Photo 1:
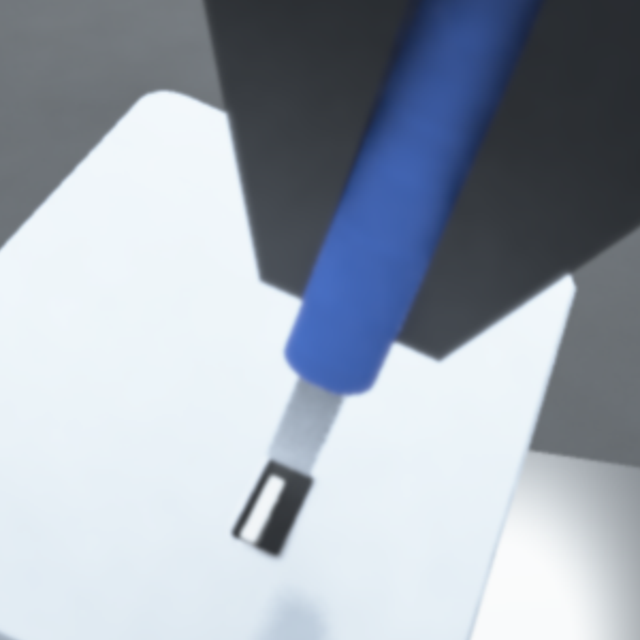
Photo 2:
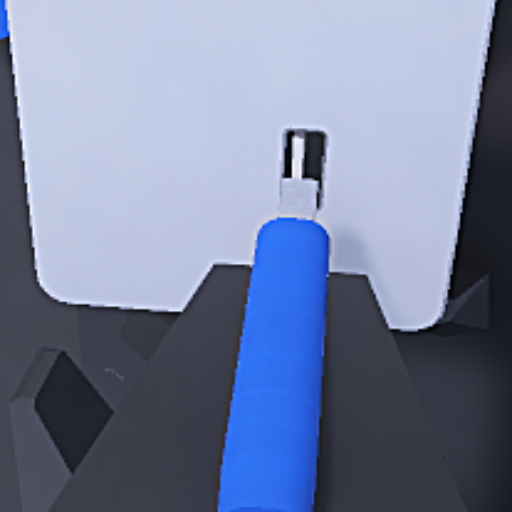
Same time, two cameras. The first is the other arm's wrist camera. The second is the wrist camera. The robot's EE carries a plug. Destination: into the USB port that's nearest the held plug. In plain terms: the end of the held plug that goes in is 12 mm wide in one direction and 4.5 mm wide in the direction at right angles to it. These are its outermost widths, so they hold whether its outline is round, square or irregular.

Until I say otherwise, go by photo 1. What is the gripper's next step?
It's lined up and straight, so slide it straight in.
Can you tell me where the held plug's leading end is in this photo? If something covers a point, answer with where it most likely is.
(305, 429)
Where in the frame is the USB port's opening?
(273, 506)
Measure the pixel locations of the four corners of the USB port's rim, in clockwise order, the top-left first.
(269, 456), (316, 478), (278, 559), (227, 536)
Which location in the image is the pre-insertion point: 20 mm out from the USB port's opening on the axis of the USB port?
(337, 354)
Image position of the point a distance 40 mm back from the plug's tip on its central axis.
(455, 74)
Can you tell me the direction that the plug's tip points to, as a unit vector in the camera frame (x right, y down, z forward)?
[-0.32, 0.77, 0.56]
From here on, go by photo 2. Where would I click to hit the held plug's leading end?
(298, 215)
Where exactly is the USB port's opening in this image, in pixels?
(303, 170)
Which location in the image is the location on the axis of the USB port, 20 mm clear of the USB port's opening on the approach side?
(293, 263)
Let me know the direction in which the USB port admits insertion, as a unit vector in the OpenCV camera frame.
[0.06, -0.55, 0.83]
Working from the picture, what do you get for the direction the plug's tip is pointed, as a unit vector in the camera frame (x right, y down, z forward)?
[0.06, -0.55, 0.83]
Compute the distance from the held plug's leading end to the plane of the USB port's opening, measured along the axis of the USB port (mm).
10 mm
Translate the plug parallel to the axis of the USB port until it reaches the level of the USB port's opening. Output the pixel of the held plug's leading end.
(303, 170)
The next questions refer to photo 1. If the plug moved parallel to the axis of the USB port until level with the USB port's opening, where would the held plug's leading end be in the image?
(273, 505)
